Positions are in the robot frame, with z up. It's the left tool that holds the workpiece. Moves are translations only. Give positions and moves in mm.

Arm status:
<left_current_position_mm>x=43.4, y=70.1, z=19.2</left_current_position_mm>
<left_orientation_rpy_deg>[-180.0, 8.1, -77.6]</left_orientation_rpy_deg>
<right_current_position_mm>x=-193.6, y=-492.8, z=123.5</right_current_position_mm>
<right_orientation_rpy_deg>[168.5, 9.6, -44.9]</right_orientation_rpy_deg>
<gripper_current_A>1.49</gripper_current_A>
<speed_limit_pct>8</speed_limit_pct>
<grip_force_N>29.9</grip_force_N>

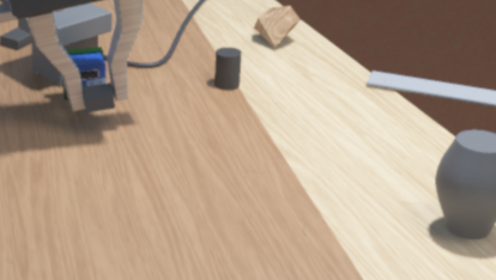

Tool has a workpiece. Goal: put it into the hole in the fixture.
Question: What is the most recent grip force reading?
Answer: 29.9 N
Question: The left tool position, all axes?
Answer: x=43.4, y=70.1, z=19.2
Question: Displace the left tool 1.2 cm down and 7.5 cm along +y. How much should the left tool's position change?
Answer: x=0.0, y=75.0, z=-12.0
